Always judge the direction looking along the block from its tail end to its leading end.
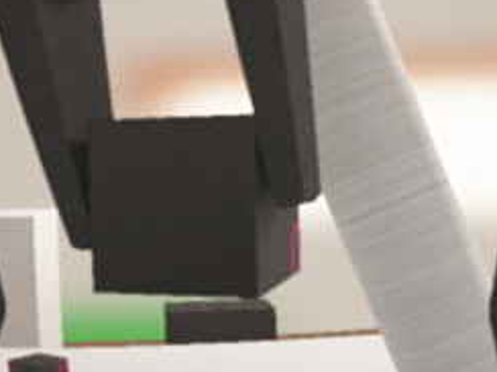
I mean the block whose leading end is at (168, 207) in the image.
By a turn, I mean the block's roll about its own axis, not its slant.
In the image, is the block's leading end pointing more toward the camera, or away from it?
Toward
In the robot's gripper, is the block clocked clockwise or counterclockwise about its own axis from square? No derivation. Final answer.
Counterclockwise
